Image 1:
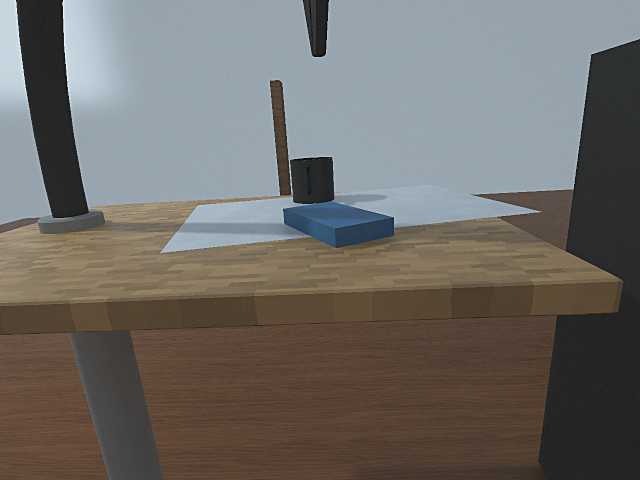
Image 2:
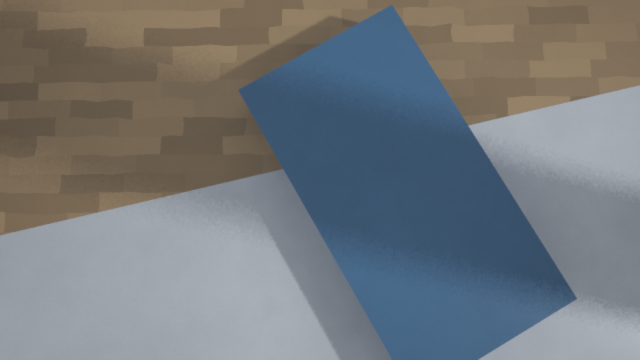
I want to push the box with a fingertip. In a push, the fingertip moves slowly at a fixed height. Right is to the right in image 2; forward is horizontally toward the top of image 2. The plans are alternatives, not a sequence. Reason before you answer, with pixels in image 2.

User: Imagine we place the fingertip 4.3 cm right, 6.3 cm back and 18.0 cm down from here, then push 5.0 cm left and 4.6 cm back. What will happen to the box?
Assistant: Center of mass: [397, 193]
Path: [489, 106] to [388, 202]
The line of the push goes through the center of mass.
That leaves almost no lever to turn it.
Answer: It slides along with almost no turn.

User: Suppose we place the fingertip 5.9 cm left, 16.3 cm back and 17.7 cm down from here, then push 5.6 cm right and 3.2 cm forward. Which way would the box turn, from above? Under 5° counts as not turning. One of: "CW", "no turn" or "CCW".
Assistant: Center of mass: [397, 193]
Path: [273, 322] to [398, 249]
Looking along the push, its line passes 2.2 cm right of the center of mass.
Pushing on the right turns it counterclockwise.
Answer: CCW
